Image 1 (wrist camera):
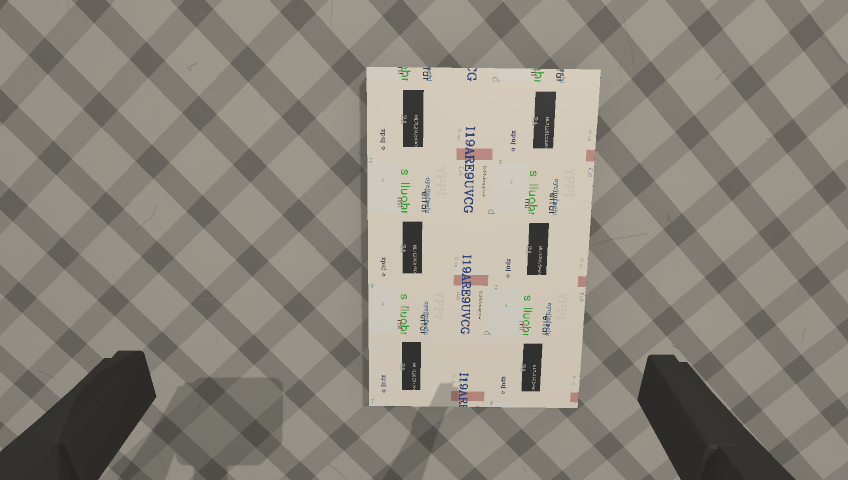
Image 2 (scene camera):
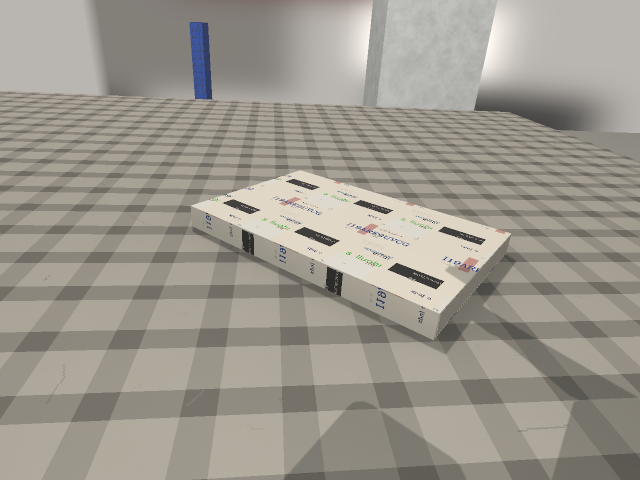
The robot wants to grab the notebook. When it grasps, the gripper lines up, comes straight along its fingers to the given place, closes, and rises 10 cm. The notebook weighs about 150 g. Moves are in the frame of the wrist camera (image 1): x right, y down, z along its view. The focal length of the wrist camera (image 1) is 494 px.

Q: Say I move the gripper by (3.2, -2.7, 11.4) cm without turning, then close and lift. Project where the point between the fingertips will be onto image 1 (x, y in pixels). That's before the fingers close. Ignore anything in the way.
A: (481, 245)

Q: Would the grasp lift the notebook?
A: Yes.
